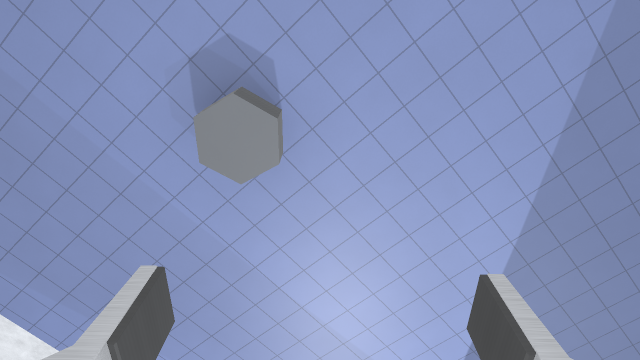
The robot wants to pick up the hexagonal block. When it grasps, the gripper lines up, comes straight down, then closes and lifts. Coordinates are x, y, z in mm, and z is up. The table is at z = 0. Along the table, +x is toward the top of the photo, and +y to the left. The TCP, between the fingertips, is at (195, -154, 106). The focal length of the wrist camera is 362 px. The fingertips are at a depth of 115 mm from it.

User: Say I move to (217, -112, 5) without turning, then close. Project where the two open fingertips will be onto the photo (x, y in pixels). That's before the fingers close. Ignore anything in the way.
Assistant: (160, 134) and (334, 138)

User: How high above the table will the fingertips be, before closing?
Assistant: 5 mm

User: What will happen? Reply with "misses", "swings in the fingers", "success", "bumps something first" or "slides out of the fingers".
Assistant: success
